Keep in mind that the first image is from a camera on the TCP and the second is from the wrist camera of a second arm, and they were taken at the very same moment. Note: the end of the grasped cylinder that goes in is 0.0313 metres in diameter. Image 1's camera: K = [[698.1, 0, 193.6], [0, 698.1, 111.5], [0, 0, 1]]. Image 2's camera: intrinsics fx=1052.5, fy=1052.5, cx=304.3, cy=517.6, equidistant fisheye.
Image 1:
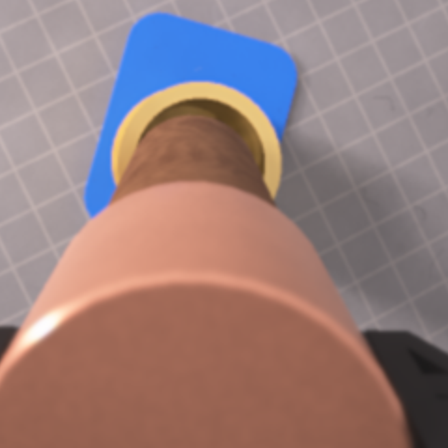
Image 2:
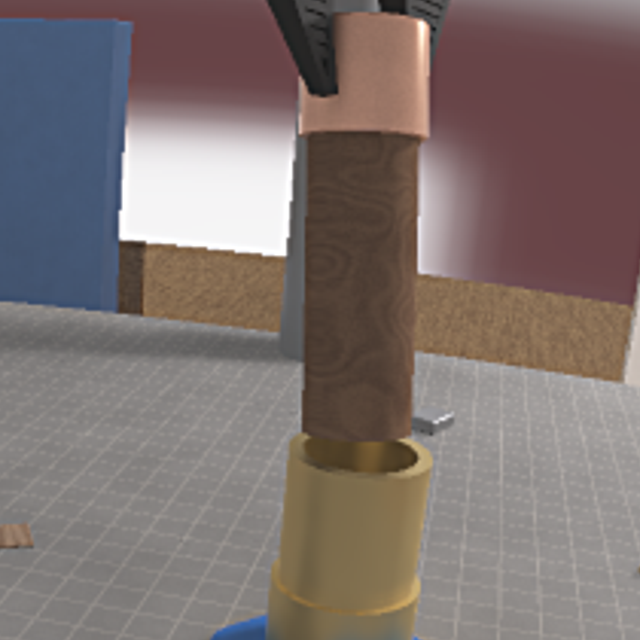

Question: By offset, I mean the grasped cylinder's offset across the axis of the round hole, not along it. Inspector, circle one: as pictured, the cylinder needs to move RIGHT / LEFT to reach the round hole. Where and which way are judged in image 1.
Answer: Right
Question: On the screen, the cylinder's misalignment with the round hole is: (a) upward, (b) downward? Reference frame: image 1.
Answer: (b) downward
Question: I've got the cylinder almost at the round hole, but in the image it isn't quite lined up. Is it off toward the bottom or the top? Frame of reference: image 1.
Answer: bottom
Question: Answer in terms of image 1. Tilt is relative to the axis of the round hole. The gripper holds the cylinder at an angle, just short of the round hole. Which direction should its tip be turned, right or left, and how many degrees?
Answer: Left, 6 degrees
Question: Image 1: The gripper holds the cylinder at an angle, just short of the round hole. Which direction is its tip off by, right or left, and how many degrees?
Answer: Right, 6 degrees
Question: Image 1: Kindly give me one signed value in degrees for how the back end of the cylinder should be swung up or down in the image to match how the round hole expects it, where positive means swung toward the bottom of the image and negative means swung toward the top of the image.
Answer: -9°
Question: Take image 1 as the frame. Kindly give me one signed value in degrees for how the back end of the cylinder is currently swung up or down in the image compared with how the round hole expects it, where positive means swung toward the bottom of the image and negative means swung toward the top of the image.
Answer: +9°
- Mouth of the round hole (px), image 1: [200, 163]
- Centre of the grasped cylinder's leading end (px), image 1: [192, 179]
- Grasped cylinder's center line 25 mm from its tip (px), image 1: [192, 204]
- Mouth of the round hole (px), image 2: [361, 451]
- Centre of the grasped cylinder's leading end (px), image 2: [356, 432]
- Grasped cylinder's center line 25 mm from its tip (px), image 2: [359, 344]
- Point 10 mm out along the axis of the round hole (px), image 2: [364, 417]
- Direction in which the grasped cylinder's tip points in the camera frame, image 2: [-0.02, 0.97, 0.25]
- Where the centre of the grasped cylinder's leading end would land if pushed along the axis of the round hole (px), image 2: [355, 445]
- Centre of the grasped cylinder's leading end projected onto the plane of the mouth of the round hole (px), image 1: [190, 178]
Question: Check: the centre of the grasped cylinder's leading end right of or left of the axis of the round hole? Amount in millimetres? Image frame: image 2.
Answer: 2 mm left
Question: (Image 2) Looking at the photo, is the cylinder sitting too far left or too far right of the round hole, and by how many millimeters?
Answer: Too far left, 2 mm
